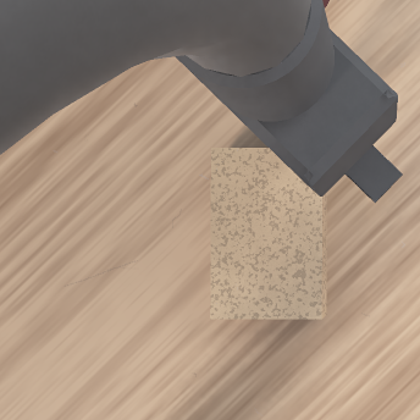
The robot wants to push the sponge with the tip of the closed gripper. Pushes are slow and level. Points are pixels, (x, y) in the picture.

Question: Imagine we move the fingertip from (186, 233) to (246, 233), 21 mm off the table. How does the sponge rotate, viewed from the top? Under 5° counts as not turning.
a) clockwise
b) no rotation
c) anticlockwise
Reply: b

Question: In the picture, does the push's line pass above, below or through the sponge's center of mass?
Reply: Through it

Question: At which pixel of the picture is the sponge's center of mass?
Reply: (270, 234)

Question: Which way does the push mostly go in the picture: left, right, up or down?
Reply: right
